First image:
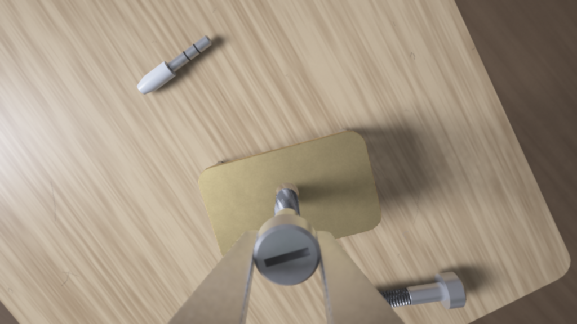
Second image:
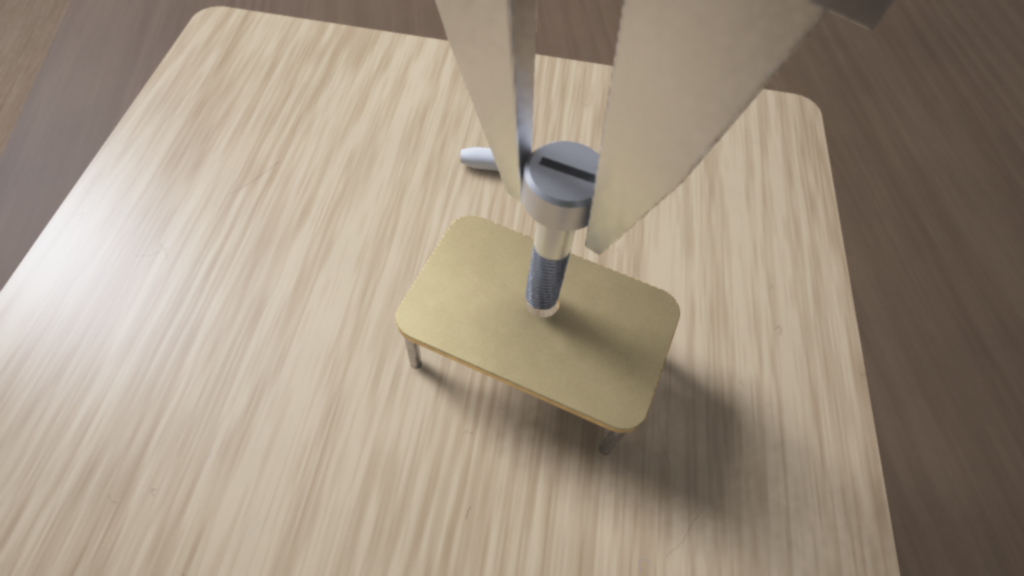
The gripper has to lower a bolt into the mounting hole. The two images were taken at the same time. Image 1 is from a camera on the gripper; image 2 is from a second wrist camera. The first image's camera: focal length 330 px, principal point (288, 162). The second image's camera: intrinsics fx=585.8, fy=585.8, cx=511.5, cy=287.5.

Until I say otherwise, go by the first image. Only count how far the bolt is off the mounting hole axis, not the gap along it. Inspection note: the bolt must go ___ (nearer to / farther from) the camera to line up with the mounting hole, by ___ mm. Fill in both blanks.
Nearer to, 1.1 mm
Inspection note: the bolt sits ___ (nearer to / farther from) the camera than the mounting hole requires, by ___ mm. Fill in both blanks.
Farther from, 1.1 mm
